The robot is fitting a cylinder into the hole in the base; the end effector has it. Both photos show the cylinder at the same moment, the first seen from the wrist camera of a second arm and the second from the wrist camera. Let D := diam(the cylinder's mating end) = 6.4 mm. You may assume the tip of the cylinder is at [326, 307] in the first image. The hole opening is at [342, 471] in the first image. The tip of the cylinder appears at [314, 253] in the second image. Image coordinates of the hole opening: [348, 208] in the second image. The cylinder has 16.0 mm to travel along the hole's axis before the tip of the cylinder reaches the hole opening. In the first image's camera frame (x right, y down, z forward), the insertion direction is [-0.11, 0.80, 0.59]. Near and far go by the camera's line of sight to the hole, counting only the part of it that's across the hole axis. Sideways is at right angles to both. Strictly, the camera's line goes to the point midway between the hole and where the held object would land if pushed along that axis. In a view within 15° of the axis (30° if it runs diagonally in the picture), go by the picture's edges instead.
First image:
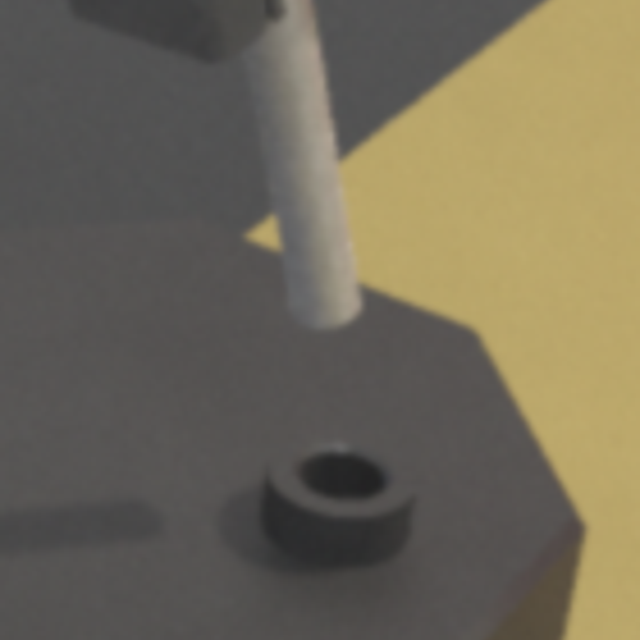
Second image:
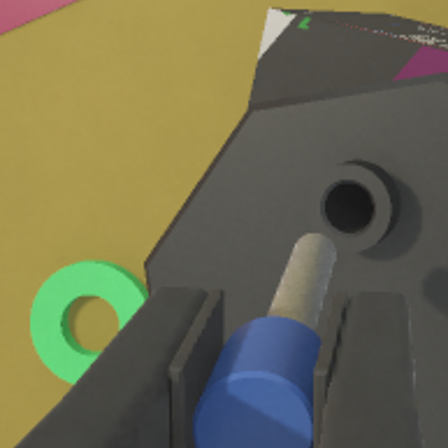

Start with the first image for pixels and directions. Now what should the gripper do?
Swing the cylinder's rear end 14° to the right and 4° away from the viewer, pivoting on its tip. Move the cylinder 4 mm to the right and 3 mm toward the viewer. Then push it straight in.

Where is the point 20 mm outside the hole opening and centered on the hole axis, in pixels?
[368, 292]

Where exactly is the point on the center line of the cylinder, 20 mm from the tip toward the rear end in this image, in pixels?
[294, 124]

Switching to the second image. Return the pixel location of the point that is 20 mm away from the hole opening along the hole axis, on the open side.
[308, 226]

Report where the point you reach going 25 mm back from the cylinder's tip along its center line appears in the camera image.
[292, 318]

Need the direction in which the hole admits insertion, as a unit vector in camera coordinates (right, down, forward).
[0.19, -0.04, 0.98]

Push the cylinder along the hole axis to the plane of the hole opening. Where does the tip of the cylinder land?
[345, 236]

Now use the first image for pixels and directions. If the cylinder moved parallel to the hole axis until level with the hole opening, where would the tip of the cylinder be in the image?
[307, 449]
